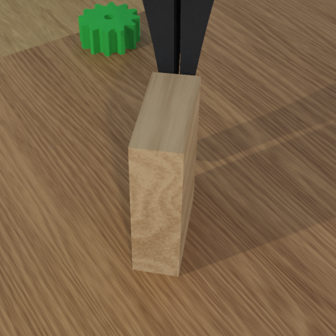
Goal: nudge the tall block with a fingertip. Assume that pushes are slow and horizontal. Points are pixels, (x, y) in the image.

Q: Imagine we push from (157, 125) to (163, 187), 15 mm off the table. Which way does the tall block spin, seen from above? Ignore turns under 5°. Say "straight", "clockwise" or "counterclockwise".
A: straight
